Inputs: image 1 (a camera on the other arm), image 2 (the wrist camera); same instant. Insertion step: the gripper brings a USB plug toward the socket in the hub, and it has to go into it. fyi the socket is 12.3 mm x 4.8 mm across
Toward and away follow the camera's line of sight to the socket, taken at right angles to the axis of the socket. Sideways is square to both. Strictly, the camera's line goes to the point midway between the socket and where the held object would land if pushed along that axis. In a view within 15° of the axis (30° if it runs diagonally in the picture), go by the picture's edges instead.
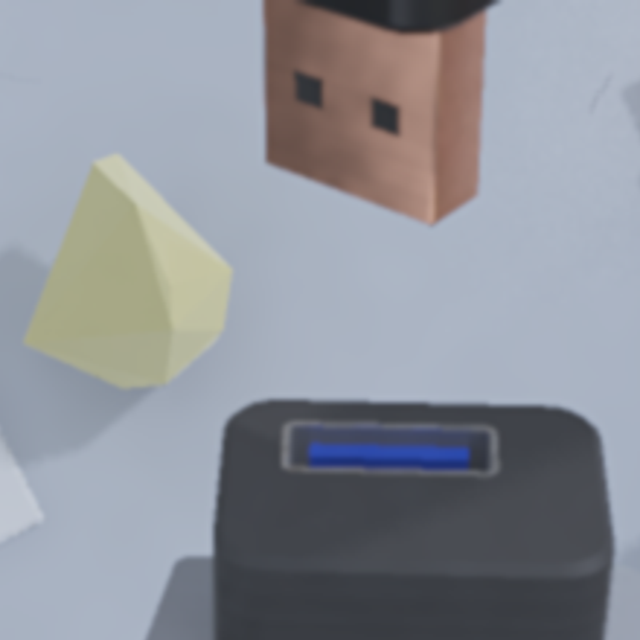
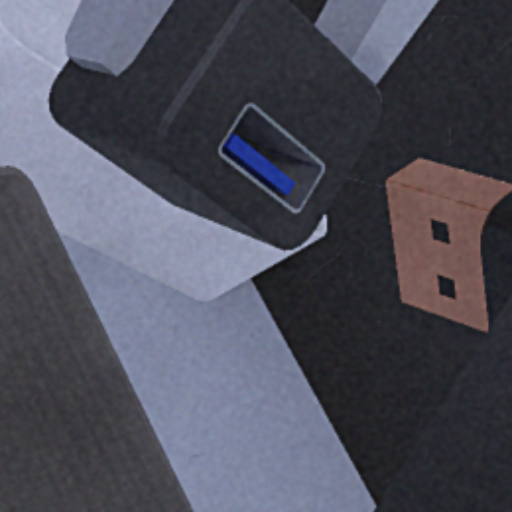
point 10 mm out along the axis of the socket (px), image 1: (395, 301)
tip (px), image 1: (370, 181)
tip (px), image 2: (409, 229)
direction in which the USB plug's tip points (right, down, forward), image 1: [0.01, 0.76, 0.65]
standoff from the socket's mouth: 16.8 mm
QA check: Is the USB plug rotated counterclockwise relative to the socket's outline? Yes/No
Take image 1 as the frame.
No
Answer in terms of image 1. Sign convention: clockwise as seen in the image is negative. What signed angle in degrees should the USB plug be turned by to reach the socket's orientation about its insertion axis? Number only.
37
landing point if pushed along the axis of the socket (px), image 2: (276, 180)
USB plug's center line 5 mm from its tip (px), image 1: (371, 99)
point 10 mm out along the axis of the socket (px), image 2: (350, 187)
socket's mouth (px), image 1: (389, 448)
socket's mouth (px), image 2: (273, 159)
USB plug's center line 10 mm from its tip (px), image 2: (501, 259)
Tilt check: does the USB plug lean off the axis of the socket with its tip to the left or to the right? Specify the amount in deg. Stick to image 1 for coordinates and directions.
right, 1°
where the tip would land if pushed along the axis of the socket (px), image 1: (362, 436)
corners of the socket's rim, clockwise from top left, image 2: (248, 104), (323, 167), (297, 211), (219, 150)
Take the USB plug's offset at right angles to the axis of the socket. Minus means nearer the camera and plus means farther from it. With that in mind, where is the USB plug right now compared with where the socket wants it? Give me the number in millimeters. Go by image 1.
+1.3 mm
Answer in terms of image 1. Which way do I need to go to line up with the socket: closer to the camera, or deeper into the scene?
Closer to the camera.
